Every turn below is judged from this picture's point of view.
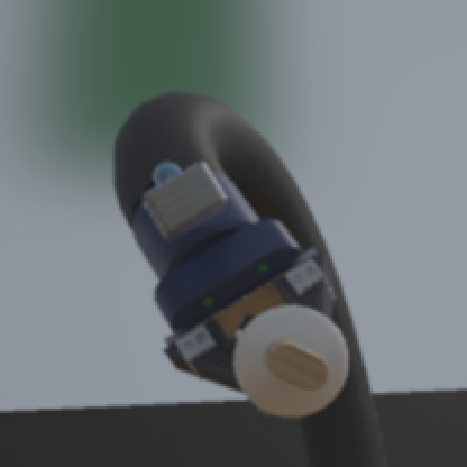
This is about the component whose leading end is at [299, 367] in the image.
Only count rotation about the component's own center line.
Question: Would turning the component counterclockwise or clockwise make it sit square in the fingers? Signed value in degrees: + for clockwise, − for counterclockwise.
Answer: 31

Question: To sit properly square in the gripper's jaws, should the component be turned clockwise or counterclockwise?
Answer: clockwise

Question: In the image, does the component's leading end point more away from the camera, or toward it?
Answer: toward
